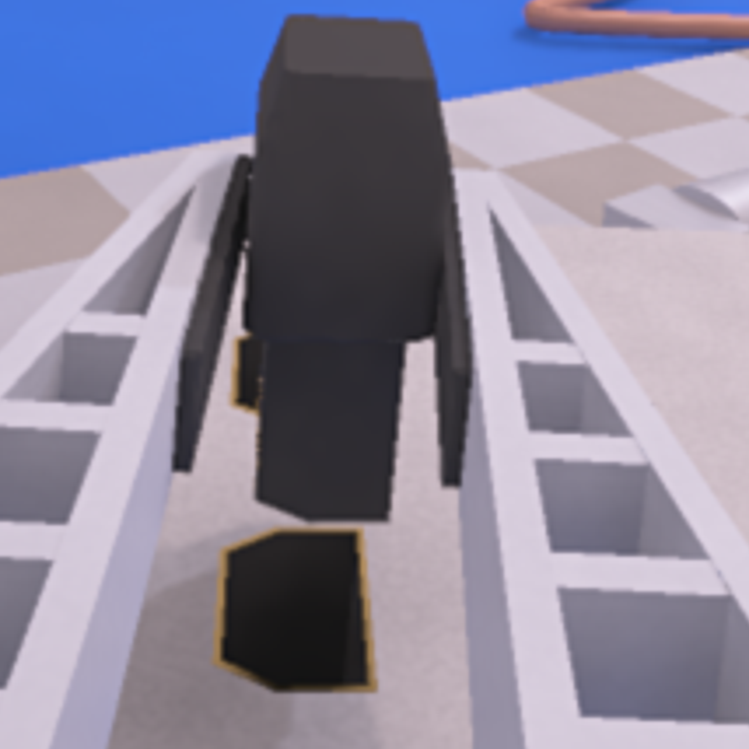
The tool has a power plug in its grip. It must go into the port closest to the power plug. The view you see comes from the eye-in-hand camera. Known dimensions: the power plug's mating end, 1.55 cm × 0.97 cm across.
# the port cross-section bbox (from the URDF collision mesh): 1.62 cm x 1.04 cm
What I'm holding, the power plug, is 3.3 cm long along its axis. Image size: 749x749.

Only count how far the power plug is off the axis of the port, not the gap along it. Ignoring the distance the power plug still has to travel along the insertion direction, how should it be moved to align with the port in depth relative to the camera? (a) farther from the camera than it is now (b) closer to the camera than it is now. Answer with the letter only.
b
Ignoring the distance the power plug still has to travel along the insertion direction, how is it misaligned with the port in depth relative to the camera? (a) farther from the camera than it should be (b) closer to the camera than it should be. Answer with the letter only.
a
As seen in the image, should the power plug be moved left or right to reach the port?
Left
